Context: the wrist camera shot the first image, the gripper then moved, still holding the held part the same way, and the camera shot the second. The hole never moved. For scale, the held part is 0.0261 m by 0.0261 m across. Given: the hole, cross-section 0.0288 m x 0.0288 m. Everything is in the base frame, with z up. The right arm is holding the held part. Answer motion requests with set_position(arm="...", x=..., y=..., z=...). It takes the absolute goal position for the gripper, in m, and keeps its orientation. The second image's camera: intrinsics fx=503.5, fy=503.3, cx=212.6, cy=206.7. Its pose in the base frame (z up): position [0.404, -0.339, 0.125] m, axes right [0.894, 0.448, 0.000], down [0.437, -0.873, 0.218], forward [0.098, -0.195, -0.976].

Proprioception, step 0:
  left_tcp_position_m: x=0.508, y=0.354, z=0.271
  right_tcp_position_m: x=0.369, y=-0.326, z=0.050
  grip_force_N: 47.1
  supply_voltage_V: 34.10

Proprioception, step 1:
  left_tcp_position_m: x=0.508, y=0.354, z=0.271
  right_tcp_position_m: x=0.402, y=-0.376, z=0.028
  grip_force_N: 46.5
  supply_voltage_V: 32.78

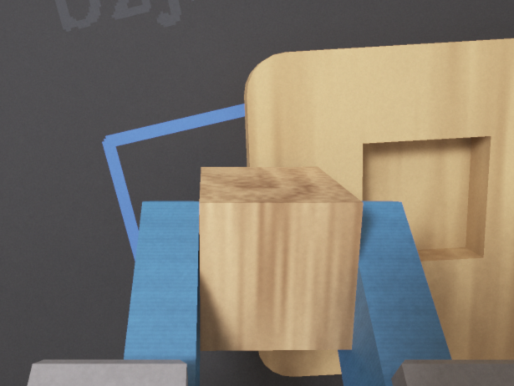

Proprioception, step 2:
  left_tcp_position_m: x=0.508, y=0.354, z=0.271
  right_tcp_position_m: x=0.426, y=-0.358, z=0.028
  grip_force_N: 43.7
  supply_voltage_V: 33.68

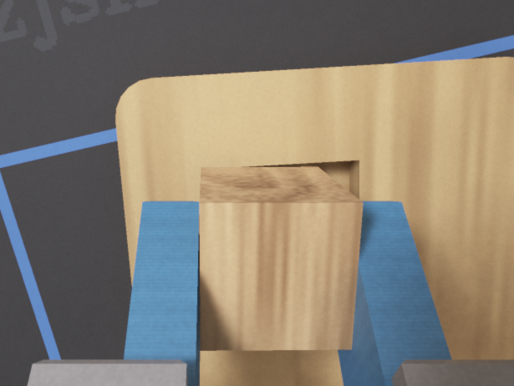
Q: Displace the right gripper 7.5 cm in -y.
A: set_position(arm="right", x=0.426, y=-0.433, z=0.028)
